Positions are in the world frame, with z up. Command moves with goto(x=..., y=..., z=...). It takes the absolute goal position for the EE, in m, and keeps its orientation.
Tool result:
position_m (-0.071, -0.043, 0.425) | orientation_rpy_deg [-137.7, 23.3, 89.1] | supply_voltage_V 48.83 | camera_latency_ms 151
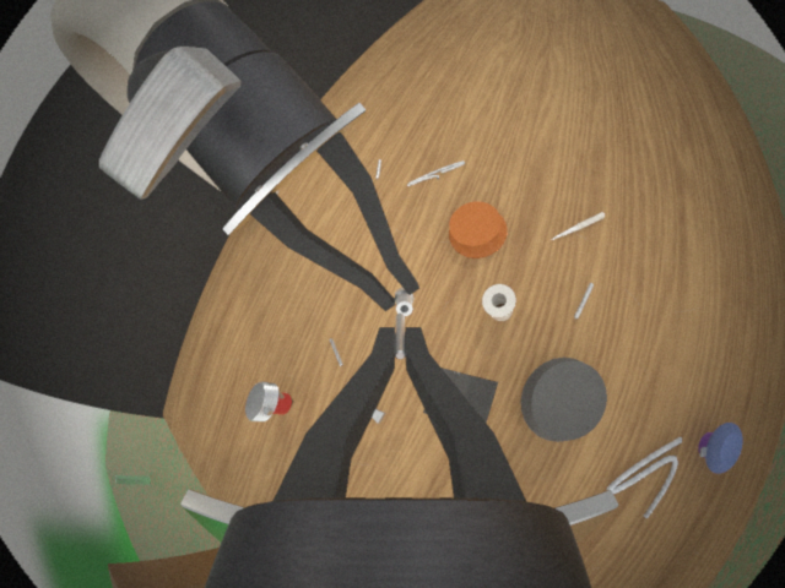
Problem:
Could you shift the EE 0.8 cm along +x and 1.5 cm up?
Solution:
goto(x=-0.063, y=-0.043, z=0.440)
